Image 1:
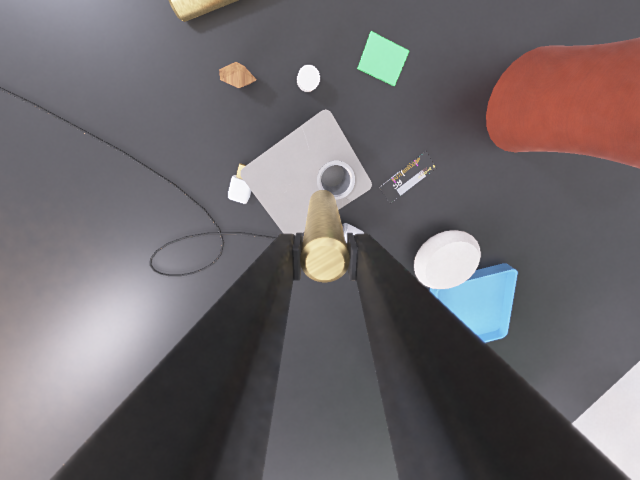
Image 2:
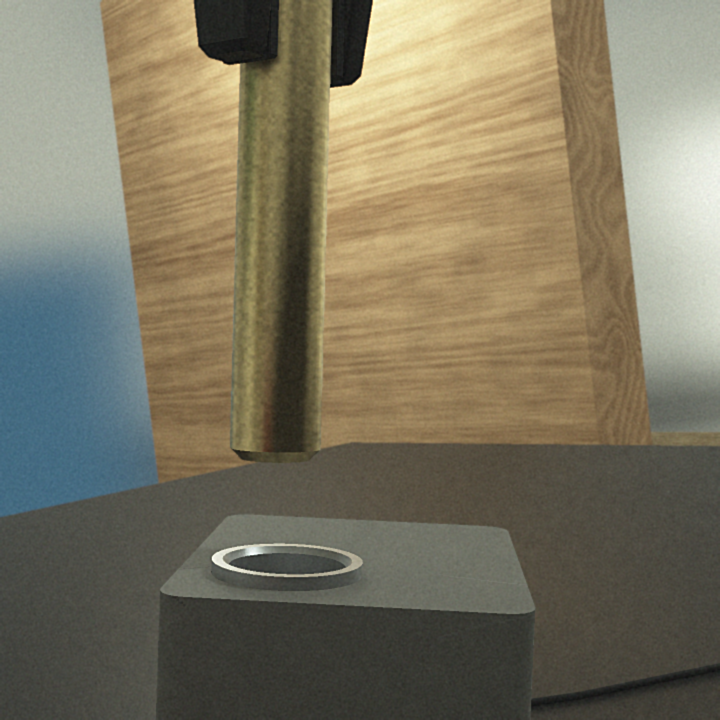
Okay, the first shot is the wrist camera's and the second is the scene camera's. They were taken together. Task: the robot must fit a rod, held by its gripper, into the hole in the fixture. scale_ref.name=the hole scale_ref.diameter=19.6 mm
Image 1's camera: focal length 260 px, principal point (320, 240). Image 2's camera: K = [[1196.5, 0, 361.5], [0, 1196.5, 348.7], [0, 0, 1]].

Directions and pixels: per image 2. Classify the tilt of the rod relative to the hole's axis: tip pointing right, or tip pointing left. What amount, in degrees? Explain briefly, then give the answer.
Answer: Tip at (275, 459)
50 mm back along its center line: (282, 180)
If it were straight, that would be at (285, 179)
The difference has a component of 2.9 px left
At about 5.62 px/mm, that's 2.9 / 5.62 = 0.5 mm
Its rear end leans asin(0.5 / 50) = 1° that way, so its tip points right
Answer: 1 degree right
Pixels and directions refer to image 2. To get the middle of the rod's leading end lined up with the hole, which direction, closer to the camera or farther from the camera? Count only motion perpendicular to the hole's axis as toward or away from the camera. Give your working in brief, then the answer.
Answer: Tip at (275, 459), hole at (287, 559)
Gap along the axis ≈ 14.8 mm
Pushed straight in, it lands at (272, 541)
Its miss has a component of 17.6 px farther from the camera
Scale that way ≈ 1.21 px/mm
Offset = 17.6 / 1.21 = 14.5 mm
Answer: closer
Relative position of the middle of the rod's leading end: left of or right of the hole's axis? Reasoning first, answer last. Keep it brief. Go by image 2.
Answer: Tip at (275, 459), hole at (287, 559)
Gap along the axis ≈ 14.8 mm
Pushed straight in, it lands at (272, 541)
Its miss has a component of 16.1 px left
Scale that way ≈ 5.76 px/mm
Offset = 16.1 / 5.76 = 2.8 mm
Answer: left
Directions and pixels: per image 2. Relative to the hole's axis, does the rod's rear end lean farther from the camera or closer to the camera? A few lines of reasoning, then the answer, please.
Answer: If it were straight, the rod would be seen about 82° from end-on
It's seen about 84° from end-on
Its rear end leans 84 - 82 = 2° farther from the camera, so its tip points closer to the camera
Answer: farther
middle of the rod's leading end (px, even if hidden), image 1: (322, 202)
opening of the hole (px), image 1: (335, 180)
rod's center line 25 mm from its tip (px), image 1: (323, 213)
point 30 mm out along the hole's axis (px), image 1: (340, 187)
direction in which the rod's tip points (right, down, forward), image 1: [0.00, -0.37, 0.93]
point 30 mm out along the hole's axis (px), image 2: (294, 381)
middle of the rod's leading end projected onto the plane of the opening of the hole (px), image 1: (321, 197)
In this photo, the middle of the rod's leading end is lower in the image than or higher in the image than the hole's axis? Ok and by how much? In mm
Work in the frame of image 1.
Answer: 11.4 mm lower
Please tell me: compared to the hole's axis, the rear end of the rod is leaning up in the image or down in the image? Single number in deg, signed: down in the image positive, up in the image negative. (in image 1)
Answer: 2
